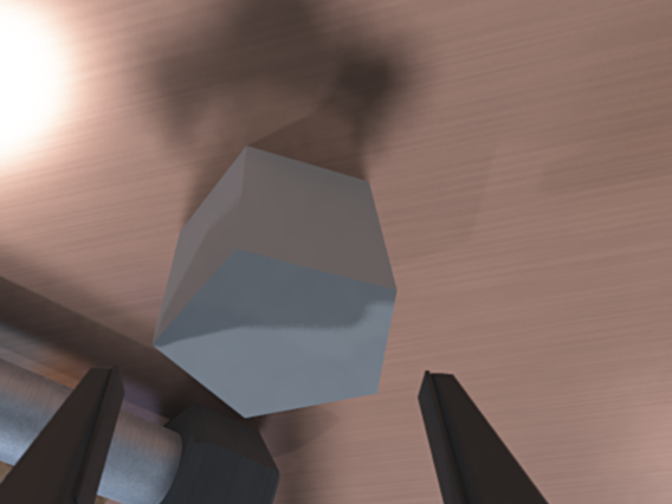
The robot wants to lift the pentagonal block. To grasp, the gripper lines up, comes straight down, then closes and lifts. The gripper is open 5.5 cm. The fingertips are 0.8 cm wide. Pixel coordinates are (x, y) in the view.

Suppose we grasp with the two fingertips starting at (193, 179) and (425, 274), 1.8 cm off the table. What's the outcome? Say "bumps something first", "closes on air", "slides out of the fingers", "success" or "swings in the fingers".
success
